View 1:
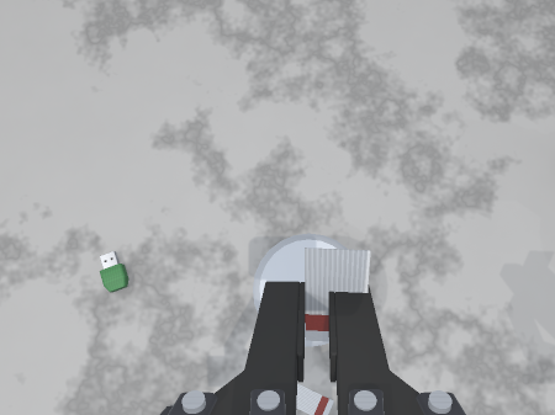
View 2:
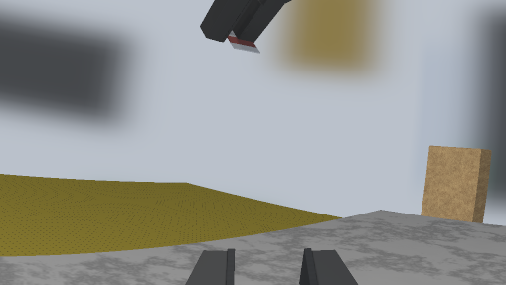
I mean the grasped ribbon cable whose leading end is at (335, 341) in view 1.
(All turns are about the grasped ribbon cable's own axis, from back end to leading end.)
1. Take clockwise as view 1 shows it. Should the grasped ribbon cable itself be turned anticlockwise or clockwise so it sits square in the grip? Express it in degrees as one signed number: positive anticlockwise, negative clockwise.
+4

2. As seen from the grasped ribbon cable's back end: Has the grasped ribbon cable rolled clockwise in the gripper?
yes

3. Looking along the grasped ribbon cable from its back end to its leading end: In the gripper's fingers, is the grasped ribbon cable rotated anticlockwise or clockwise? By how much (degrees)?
4 degrees clockwise

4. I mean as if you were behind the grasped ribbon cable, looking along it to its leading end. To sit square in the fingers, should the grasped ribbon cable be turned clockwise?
no
